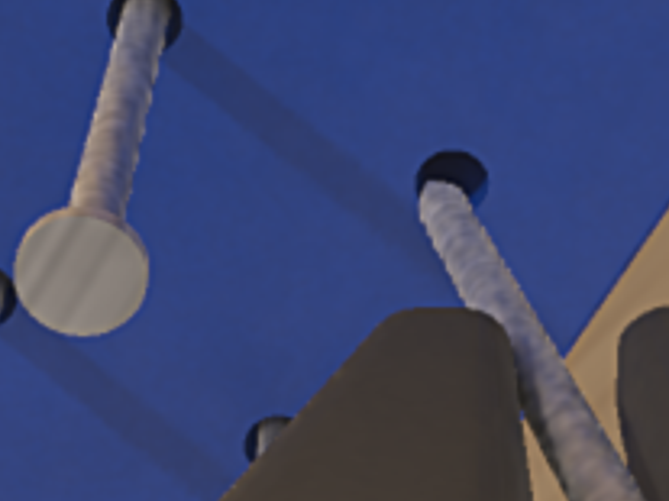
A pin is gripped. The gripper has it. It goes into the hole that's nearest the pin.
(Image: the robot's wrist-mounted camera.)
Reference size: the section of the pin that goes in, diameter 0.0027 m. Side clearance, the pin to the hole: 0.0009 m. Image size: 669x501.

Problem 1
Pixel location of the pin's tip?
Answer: (429, 184)
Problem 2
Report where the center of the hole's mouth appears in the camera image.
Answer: (451, 183)
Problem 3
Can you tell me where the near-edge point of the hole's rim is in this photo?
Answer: (448, 149)
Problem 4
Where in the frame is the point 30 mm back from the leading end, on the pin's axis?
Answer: (548, 397)
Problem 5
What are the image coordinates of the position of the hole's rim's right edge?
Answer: (488, 180)
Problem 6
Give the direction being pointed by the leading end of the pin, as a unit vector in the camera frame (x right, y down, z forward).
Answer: [-0.14, -0.21, 0.97]
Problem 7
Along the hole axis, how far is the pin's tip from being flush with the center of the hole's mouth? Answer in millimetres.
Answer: 6.9 mm
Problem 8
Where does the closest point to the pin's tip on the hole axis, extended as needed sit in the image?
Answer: (457, 235)
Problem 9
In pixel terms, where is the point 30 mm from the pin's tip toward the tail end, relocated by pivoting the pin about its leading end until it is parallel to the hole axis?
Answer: (452, 477)
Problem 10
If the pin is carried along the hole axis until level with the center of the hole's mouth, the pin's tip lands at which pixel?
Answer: (425, 134)
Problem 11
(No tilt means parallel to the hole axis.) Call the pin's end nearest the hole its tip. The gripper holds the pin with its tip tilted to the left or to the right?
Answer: The tip is tilted to the left.
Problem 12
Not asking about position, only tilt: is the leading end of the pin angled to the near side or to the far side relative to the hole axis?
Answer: far side
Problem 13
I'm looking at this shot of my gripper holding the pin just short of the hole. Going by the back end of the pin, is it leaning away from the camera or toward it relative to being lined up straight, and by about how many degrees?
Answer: Toward the camera, 6.3°
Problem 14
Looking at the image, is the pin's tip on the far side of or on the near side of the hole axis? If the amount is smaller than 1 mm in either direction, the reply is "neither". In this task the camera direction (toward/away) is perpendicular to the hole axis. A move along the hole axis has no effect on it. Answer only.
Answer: near side
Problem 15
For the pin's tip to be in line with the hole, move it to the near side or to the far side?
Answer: far side
